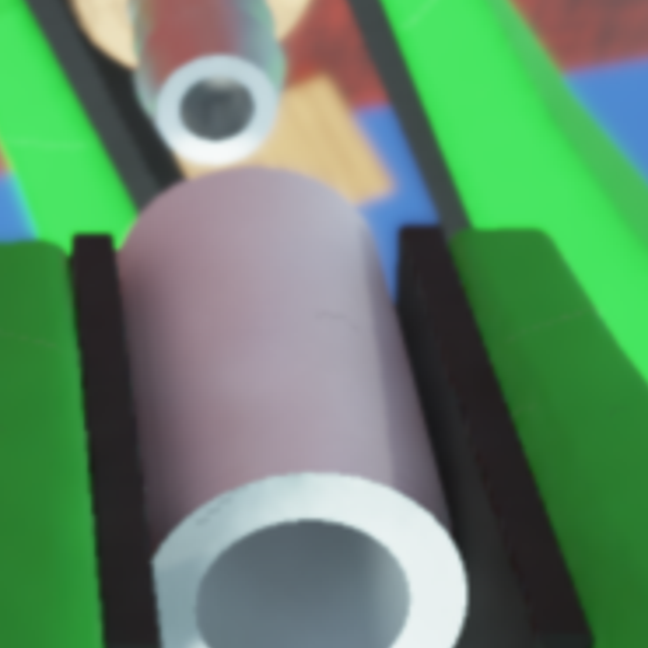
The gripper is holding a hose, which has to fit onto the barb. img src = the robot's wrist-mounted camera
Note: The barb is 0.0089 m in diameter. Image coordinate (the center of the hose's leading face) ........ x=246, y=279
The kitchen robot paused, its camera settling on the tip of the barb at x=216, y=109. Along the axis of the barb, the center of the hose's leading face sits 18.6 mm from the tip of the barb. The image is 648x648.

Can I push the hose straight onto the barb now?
Yes. It's lined up and straight, so guide it straight on.
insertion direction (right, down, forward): [-0.01, -0.48, 0.88]
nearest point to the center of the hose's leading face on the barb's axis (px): x=247, y=280
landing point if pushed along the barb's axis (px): x=215, y=109
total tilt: 0 deg
